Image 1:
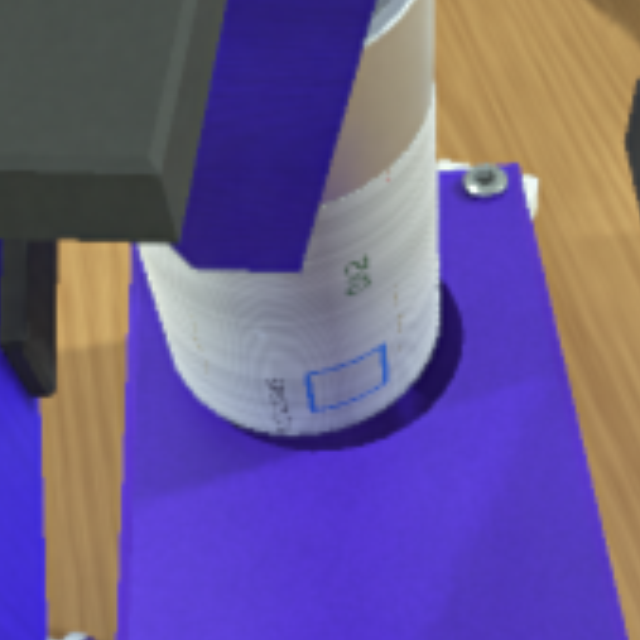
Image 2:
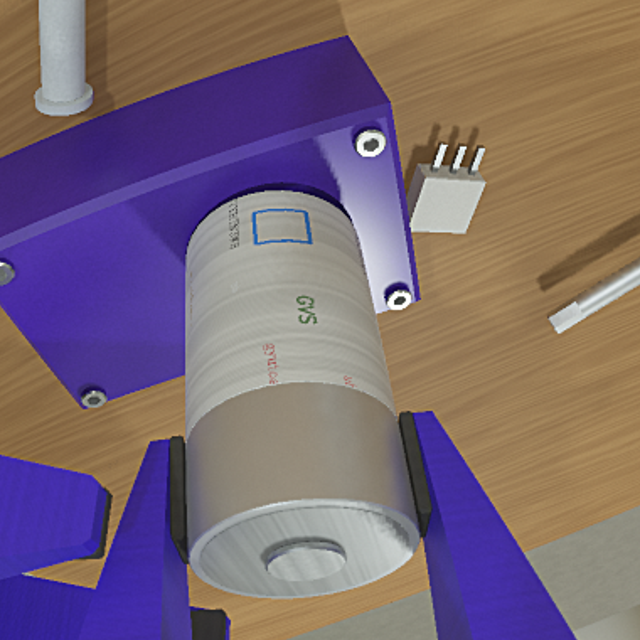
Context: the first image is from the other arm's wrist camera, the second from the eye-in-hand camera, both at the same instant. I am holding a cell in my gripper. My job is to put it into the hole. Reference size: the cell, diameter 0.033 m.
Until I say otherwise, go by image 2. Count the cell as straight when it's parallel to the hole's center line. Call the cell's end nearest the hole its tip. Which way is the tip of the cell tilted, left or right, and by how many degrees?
Right, 7 degrees

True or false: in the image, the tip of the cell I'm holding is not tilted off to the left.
True

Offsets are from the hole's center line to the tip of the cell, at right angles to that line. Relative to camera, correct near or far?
Far

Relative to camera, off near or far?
Near
